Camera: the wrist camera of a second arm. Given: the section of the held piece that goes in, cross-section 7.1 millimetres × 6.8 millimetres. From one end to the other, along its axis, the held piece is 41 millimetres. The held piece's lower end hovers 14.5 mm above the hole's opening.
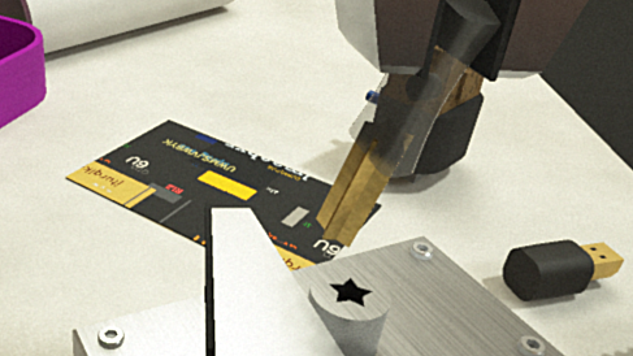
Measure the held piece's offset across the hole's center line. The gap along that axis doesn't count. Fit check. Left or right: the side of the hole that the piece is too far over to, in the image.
Left
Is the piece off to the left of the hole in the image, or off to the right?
It's off to the left.
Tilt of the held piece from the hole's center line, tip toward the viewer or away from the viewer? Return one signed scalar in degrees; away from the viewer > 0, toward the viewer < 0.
+8
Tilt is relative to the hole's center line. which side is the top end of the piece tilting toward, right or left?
right
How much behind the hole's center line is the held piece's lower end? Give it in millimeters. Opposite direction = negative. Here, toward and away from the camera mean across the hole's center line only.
-4
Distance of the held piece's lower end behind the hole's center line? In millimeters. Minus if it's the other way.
-4
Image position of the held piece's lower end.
[336, 230]
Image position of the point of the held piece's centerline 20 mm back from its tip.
[388, 134]
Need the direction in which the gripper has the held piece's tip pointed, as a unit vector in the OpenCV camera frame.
[-0.21, 0.67, 0.71]
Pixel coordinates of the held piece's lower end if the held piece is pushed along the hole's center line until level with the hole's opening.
[321, 299]
